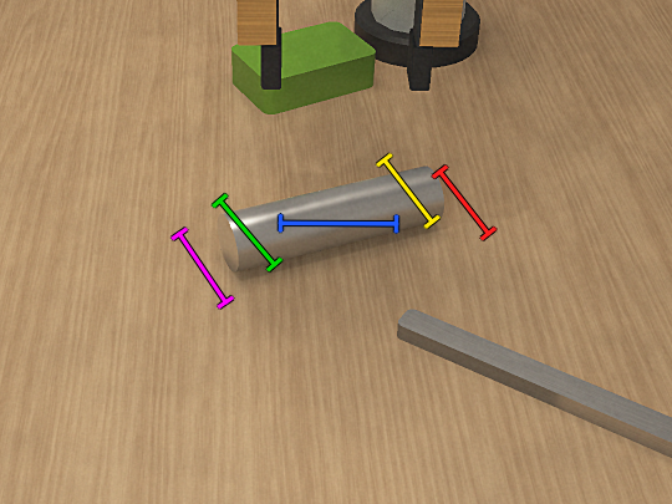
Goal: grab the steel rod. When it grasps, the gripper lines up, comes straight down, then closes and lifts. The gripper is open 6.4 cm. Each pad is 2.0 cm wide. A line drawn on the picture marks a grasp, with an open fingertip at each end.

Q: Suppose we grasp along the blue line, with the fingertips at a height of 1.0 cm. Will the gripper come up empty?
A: Yes.
